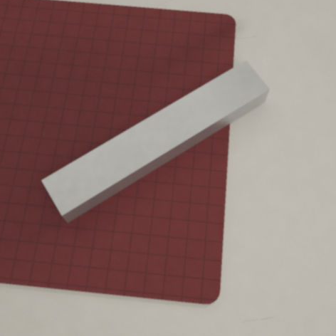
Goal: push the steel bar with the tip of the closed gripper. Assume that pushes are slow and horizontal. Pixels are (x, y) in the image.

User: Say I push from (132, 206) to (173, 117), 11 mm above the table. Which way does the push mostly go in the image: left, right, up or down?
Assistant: up

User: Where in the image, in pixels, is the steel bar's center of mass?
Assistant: (160, 138)

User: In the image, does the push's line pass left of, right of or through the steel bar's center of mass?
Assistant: Through it

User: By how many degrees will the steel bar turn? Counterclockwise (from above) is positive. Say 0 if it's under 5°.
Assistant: 0
